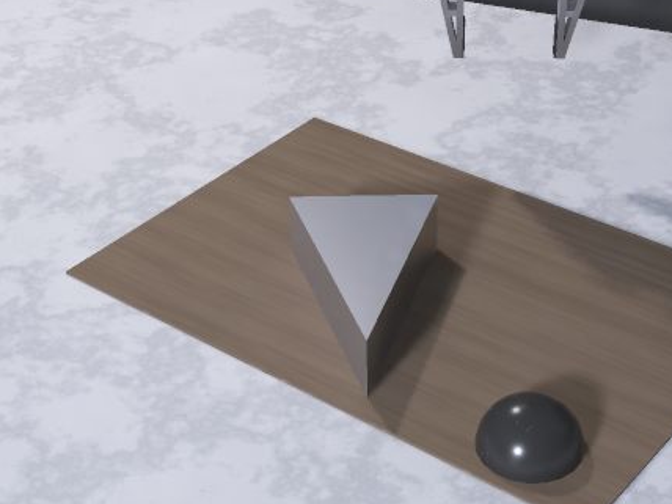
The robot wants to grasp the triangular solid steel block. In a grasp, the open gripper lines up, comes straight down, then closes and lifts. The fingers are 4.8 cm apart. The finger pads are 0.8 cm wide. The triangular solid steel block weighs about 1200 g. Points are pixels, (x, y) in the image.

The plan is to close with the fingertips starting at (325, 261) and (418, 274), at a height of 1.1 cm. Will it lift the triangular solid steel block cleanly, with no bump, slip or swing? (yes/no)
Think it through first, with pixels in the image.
Way in: a finger hits the triangular solid steel block at (326, 221).
Answer: no
